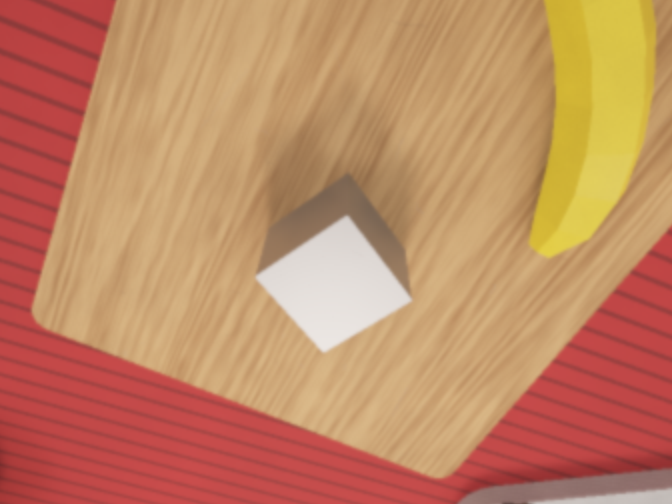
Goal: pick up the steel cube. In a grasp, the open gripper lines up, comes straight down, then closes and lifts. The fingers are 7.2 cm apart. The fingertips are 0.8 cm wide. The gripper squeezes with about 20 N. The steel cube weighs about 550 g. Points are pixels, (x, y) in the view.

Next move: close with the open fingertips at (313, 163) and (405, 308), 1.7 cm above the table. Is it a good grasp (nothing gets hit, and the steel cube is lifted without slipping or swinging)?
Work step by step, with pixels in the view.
Way in: clear.
The fingers overlap it by 2.4 cm from their tips.
Width at the pads: 4.1 cm
Once gripped, the pads press on it about 5° from head-on.
Weight: about 550 g
Center of mass: (336, 262), 1.3 cm horizontally from the middle of where it's gripped
The pads can hold that.
Answer: Yes
